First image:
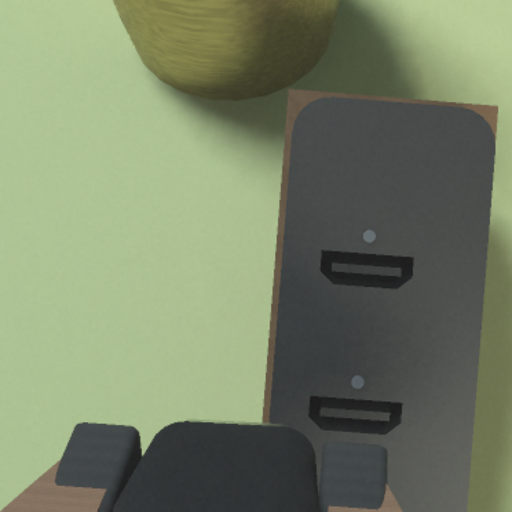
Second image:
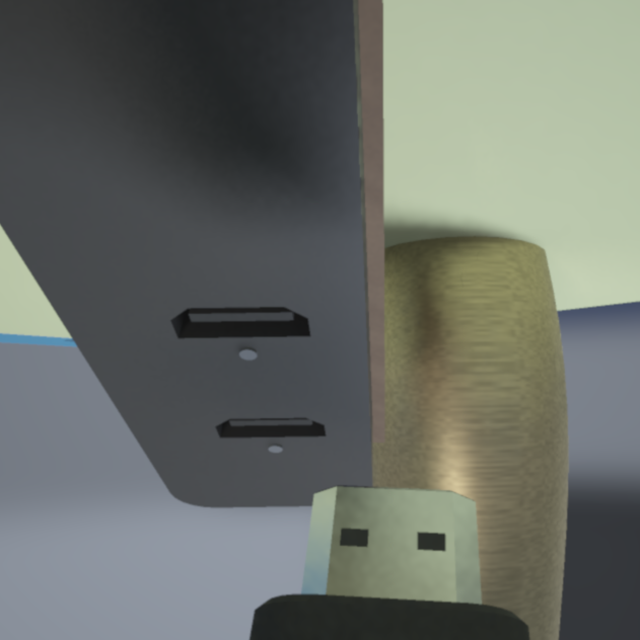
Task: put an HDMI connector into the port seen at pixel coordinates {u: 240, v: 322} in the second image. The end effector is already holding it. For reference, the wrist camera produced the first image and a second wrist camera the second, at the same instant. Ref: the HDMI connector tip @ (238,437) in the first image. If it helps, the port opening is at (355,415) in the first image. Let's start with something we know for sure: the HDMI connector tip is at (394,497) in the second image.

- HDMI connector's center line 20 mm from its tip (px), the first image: (224,495)
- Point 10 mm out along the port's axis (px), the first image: (355,435)
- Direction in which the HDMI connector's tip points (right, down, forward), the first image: [-0.08, 0.00, 1.00]
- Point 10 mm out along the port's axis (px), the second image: (224,405)
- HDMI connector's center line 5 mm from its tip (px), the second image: (392,558)
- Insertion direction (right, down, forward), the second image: [-0.01, -0.71, 0.70]
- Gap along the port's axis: 0.019 m
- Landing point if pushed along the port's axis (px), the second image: (389,327)
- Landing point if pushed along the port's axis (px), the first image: (254,400)
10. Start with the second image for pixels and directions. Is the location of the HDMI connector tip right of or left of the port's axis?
Right
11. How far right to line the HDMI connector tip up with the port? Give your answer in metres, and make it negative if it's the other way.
-0.016
